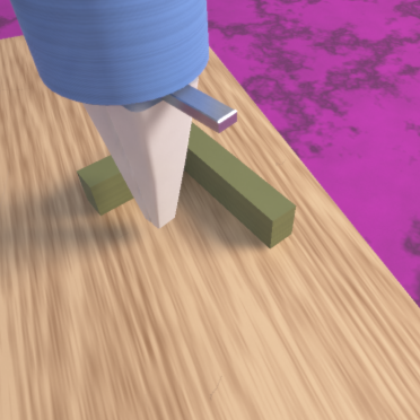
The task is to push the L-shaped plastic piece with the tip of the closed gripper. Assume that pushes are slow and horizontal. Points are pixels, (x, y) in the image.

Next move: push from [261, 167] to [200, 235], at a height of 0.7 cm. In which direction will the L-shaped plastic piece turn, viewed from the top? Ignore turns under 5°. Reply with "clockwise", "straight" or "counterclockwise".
clockwise
